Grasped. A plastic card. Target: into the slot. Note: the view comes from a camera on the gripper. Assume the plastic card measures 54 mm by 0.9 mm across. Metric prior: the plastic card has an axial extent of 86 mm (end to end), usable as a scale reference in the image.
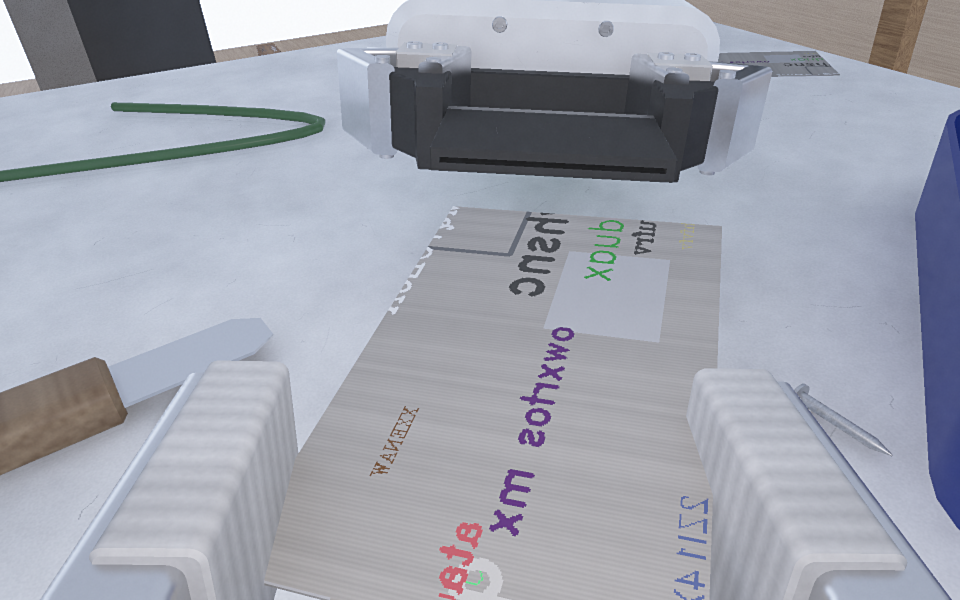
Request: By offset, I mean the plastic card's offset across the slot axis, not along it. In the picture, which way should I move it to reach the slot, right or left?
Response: left
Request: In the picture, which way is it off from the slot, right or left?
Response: right
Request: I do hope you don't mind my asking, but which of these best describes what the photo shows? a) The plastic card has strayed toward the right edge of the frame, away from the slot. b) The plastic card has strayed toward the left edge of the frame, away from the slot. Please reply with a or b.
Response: a
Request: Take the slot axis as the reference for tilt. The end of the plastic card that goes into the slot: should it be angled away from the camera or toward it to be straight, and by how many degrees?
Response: Away from the camera, 7°
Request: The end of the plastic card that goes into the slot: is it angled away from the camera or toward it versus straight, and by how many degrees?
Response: Toward the camera, 7°
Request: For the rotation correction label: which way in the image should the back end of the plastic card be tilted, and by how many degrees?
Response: Right, 13°
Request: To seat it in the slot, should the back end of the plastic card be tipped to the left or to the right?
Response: right
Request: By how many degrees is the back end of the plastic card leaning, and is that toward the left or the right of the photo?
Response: 13°, toward the left.
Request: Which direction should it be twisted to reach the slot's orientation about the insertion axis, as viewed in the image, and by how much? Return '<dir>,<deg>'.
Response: clockwise,5
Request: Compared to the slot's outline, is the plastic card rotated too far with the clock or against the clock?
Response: against
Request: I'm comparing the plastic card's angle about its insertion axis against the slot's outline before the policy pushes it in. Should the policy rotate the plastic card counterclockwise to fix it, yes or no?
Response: No.
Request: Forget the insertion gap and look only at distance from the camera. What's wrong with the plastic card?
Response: Too far from the camera.
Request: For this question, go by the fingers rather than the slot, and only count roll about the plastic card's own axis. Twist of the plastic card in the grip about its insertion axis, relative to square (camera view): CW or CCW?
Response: CCW
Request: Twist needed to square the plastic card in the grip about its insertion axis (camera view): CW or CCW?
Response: CW
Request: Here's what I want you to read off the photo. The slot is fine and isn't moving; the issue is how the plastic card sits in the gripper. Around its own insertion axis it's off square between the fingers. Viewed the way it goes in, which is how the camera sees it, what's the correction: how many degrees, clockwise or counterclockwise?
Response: 7 degrees clockwise
